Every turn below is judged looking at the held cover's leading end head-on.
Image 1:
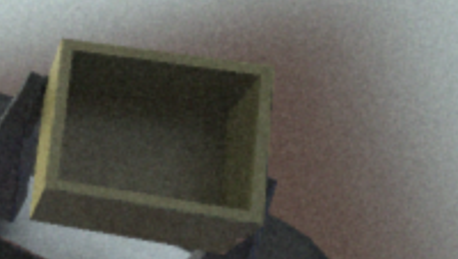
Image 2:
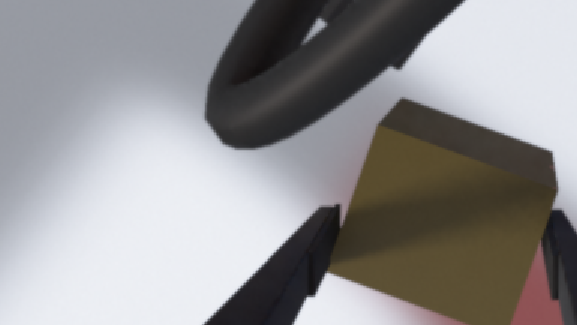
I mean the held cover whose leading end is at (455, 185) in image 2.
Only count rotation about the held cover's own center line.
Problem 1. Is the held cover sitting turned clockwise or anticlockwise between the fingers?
Anticlockwise
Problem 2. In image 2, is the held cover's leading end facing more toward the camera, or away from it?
Away
